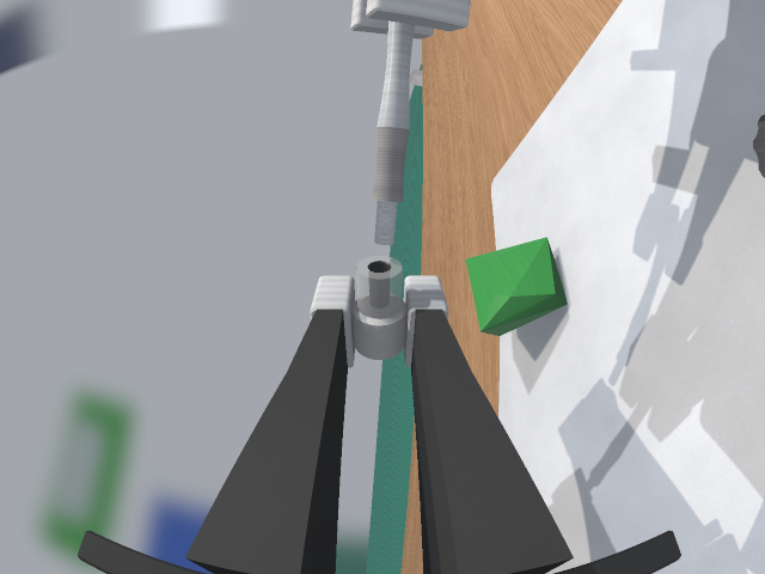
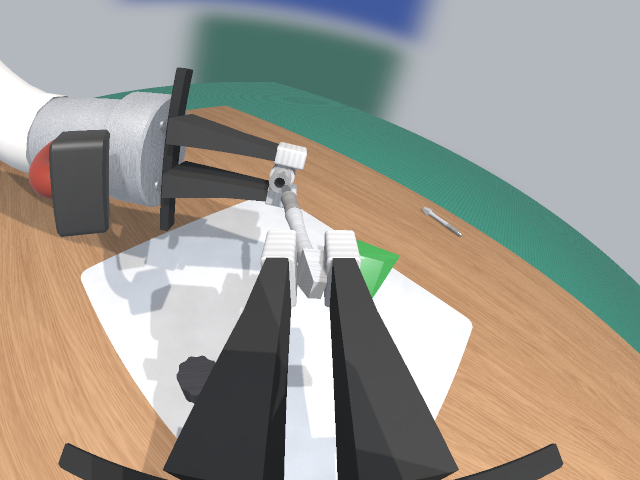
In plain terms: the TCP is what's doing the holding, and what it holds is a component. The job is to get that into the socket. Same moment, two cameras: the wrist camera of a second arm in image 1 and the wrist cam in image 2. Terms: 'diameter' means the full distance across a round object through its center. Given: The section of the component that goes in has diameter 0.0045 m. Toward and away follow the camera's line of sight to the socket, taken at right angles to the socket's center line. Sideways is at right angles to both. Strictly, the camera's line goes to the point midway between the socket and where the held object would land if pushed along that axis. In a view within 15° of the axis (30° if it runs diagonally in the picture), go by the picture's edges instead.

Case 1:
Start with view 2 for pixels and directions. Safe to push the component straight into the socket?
No. Tilt the component's rear end 14 degrees left and 3 degrees to the near side, pivoting on its tip. Move the component 3.9 mm left and 0.7 mm to the near side. Then guide it straight in.

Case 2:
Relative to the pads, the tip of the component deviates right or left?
left

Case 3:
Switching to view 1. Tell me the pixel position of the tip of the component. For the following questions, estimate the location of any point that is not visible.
(384, 242)

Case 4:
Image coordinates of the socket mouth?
(379, 266)

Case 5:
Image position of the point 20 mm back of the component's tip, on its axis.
(391, 155)

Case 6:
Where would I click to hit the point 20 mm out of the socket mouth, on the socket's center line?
(379, 181)

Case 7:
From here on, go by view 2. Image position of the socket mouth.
(279, 182)

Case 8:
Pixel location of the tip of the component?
(285, 189)

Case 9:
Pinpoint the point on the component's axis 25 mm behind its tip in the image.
(293, 214)

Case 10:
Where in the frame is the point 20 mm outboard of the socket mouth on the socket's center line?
(274, 195)

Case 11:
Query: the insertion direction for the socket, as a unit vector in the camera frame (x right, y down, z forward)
[-0.02, -0.48, 0.88]

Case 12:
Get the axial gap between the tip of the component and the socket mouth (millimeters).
4.1

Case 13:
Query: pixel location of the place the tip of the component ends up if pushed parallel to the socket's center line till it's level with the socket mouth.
(286, 186)

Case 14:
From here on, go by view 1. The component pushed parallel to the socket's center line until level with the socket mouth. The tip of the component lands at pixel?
(383, 258)
